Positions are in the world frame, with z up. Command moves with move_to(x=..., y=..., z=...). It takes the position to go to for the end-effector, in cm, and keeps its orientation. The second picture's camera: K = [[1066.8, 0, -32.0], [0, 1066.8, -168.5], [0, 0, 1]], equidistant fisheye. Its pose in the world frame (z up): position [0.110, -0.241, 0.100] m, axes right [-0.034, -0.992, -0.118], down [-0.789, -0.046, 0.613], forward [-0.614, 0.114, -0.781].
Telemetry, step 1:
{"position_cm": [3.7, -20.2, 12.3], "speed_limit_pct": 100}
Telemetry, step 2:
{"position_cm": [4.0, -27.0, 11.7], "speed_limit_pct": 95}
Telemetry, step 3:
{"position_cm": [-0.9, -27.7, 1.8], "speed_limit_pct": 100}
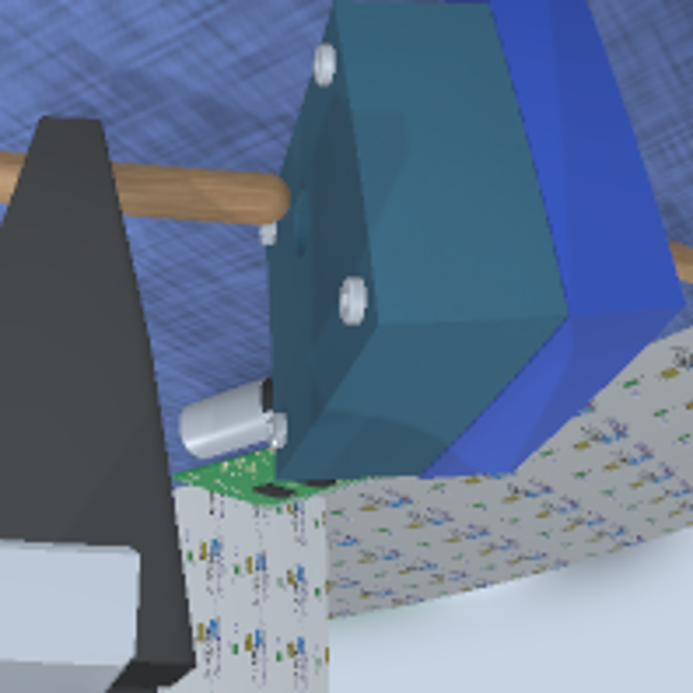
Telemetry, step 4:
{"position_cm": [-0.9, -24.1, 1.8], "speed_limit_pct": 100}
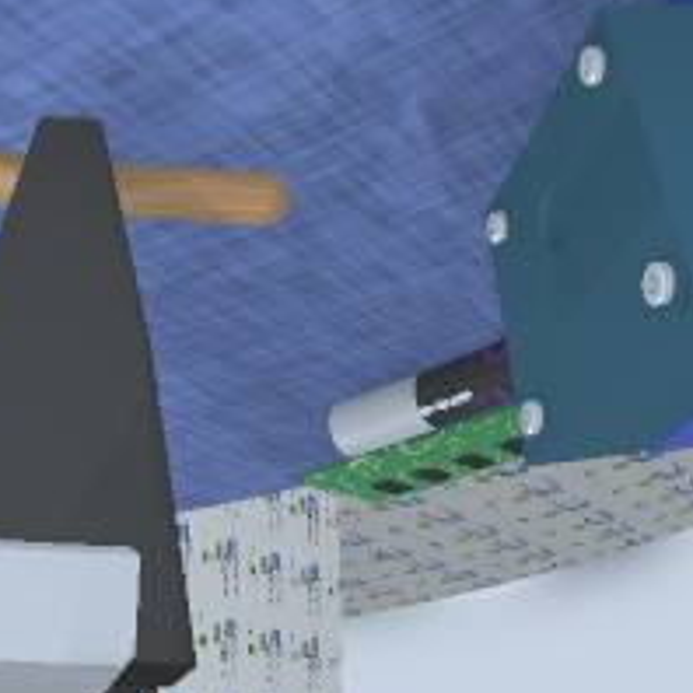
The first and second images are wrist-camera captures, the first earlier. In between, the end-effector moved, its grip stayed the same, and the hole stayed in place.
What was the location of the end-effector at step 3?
[-0.9, -27.7, 1.8]
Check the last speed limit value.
100%
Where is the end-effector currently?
[-0.9, -24.1, 1.8]
